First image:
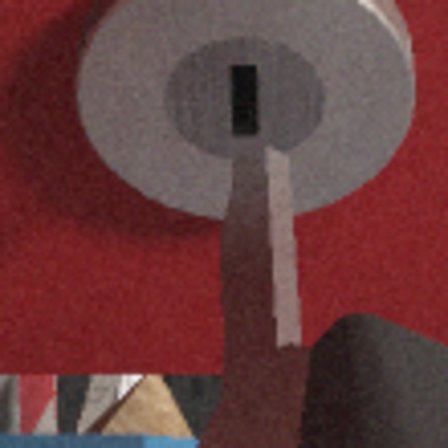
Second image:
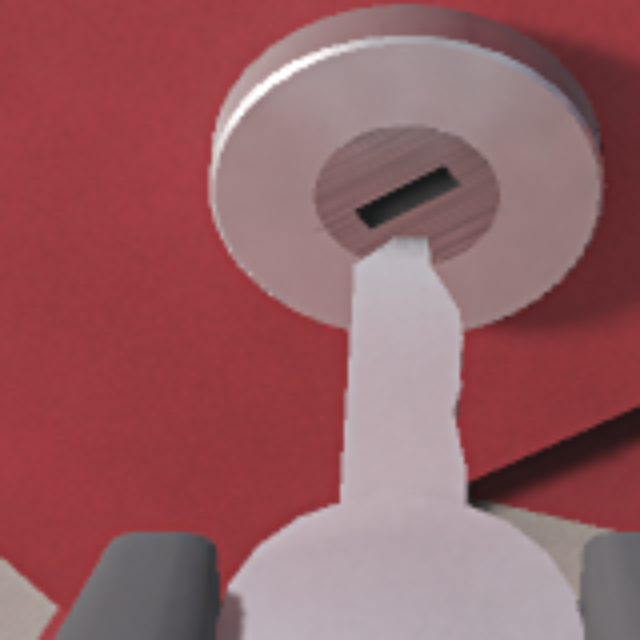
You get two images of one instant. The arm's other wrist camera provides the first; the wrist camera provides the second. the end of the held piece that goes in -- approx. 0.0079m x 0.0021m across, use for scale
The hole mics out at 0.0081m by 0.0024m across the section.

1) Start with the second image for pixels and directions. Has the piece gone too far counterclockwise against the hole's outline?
No
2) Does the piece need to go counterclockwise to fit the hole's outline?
Yes
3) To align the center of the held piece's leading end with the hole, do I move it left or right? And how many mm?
0 mm
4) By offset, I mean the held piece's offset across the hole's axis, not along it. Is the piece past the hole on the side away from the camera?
No
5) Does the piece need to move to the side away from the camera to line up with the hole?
Yes
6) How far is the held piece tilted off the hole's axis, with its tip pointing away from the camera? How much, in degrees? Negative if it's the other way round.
2
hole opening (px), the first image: x=244, y=100
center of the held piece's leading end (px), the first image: x=250, y=157
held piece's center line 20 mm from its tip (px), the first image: x=258, y=332
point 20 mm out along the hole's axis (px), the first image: x=242, y=264
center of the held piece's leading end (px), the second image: x=411, y=249
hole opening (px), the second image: x=406, y=197
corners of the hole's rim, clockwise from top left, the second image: x=353, y=209, x=444, y=164, x=461, y=184, x=370, y=229
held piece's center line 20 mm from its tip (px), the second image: x=405, y=455
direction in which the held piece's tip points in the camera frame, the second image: [0.02, -0.52, 0.86]
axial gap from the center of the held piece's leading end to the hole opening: 7 mm
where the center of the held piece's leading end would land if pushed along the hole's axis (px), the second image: x=411, y=188
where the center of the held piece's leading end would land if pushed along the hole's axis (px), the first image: x=251, y=107
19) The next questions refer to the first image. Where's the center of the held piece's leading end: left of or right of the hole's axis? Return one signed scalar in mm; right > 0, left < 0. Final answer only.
1
